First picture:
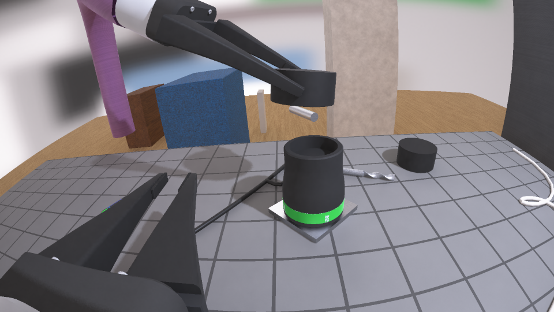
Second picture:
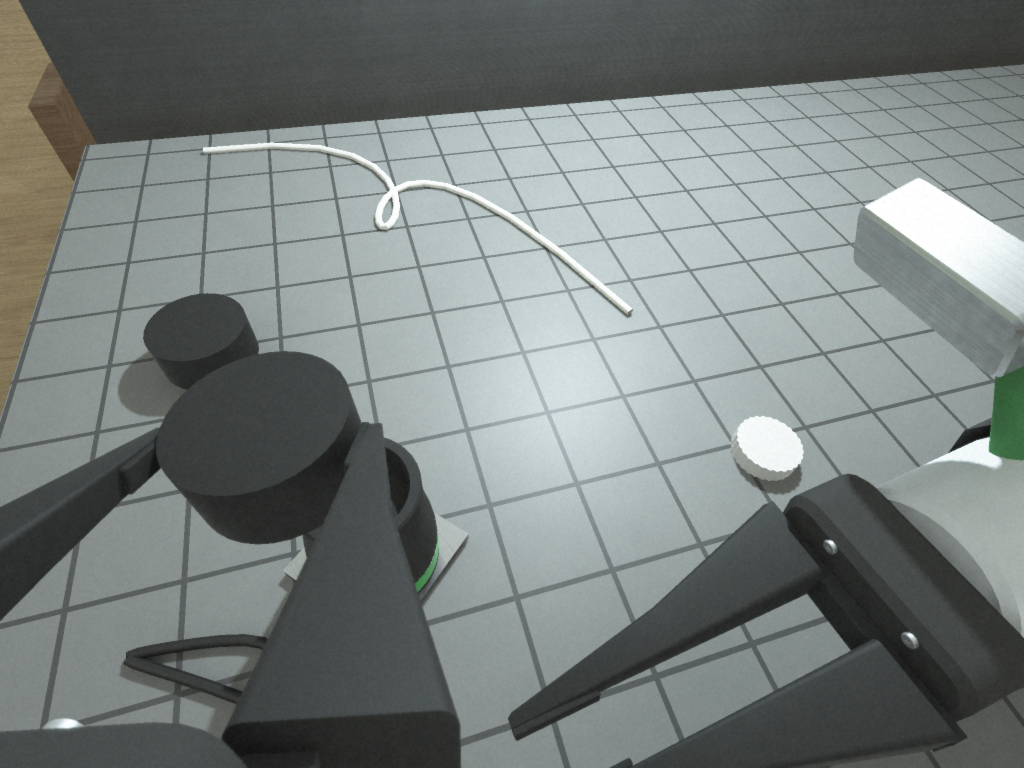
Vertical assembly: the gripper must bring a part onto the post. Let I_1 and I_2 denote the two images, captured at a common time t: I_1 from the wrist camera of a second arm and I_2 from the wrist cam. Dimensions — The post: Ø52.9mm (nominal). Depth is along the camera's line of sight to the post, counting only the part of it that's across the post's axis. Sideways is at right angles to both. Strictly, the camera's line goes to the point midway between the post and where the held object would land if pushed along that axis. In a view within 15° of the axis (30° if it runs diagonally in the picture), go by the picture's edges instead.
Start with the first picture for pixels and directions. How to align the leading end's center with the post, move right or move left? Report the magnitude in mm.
Right, 9 mm
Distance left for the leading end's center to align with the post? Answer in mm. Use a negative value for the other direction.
-9
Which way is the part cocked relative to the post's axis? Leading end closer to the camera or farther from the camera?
Closer
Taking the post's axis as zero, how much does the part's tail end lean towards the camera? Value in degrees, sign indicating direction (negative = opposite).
-4
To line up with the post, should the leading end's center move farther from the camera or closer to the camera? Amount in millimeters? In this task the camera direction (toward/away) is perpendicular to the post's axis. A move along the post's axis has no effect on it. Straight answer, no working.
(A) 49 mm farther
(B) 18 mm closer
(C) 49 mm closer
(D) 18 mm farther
B
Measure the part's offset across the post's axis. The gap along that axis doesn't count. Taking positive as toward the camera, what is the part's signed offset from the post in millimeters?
-18 mm
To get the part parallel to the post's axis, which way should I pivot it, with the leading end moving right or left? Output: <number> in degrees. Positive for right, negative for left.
6
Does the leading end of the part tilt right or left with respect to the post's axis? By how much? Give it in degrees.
Left, 6°
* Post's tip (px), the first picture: x=313, y=145
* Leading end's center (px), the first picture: x=302, y=101
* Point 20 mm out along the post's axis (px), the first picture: x=313, y=123
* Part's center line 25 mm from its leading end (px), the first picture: x=303, y=73
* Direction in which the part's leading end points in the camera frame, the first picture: [-0.03, 0.93, 0.37]
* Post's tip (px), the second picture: x=356, y=487
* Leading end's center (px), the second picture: x=286, y=467
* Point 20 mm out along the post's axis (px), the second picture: x=348, y=462
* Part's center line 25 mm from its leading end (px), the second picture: x=259, y=421
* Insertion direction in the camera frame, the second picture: [-0.05, 0.62, 0.78]
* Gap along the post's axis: 36 mm
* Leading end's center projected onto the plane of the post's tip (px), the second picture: x=309, y=513
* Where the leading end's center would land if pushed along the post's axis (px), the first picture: x=303, y=137
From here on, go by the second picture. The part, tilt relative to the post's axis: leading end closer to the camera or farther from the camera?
Closer
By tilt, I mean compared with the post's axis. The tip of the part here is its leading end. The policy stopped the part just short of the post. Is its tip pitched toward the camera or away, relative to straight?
Its tip is pitched toward the camera.
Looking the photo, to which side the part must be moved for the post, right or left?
Right
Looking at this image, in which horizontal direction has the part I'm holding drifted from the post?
To the left.
